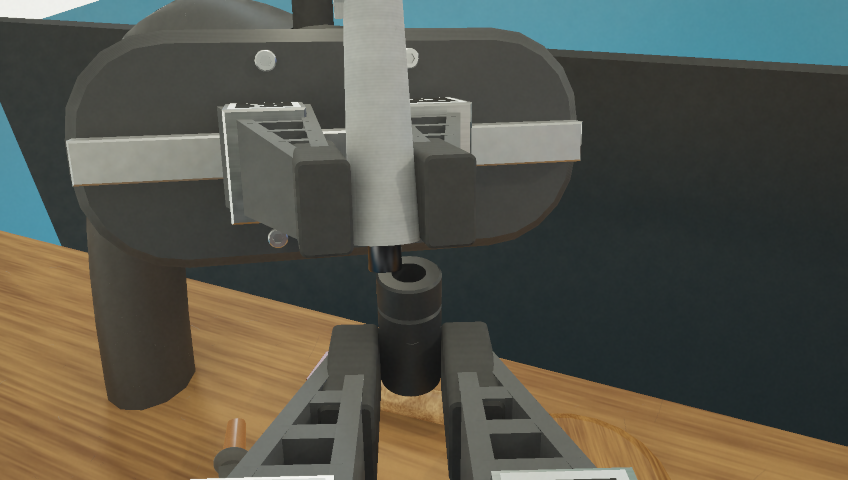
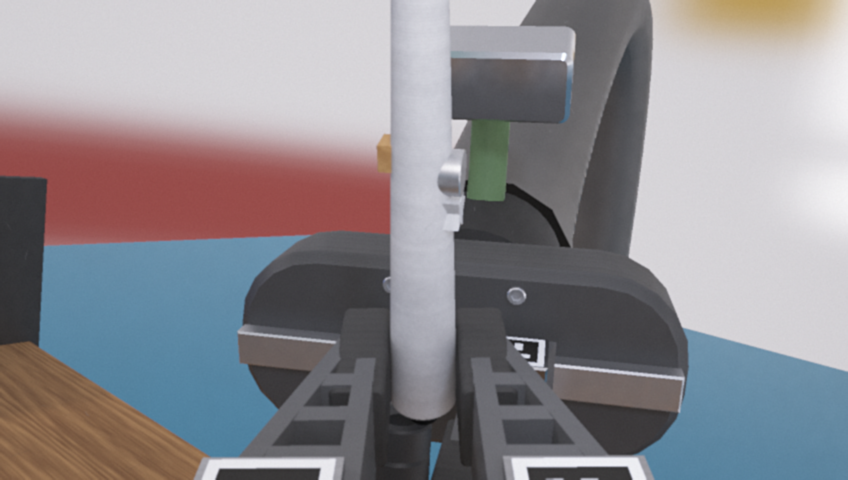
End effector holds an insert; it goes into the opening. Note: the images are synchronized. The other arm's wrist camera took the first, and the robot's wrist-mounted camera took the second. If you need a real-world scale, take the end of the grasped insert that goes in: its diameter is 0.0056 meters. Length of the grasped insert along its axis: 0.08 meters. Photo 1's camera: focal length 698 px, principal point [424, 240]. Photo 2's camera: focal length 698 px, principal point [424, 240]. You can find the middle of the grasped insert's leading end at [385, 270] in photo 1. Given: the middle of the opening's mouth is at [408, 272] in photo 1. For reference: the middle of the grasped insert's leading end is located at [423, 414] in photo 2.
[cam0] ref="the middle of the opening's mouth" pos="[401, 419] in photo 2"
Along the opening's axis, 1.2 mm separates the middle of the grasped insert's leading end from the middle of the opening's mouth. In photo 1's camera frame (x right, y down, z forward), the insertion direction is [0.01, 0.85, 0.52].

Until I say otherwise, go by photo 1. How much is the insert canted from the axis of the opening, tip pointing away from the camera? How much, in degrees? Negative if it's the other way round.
-24
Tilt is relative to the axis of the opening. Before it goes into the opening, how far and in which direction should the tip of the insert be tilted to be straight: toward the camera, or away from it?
24° away from the camera
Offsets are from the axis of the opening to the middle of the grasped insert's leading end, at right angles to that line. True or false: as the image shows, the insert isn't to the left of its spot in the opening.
False
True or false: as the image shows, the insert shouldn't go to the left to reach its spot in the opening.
True
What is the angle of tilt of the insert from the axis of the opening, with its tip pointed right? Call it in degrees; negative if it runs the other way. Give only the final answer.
1
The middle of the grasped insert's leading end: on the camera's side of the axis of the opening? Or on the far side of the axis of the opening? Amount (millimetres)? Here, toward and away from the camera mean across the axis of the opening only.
0.7 mm to the camera's side
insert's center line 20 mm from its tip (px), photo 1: [379, 150]
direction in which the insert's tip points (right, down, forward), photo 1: [0.04, 0.99, 0.13]
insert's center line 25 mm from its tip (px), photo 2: [422, 307]
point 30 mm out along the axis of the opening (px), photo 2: [409, 260]
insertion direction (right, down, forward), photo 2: [-0.05, 0.99, 0.14]
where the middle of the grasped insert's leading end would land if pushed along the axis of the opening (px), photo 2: [423, 420]
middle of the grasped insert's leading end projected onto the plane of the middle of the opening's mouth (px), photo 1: [385, 275]
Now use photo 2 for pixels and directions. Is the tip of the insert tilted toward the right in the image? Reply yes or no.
yes
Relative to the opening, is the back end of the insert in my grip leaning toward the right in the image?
No
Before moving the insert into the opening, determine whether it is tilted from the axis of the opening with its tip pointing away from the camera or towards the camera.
away
